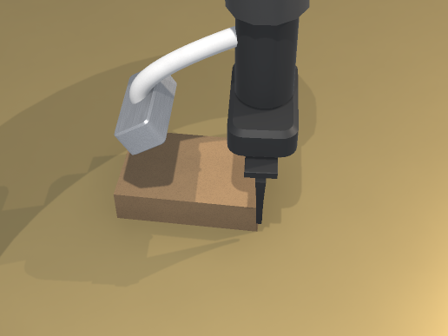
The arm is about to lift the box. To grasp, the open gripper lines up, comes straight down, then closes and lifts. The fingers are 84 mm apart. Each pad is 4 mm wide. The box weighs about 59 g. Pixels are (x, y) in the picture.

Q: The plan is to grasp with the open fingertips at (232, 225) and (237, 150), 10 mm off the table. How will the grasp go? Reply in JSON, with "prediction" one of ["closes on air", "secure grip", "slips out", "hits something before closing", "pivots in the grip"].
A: {"prediction": "secure grip"}
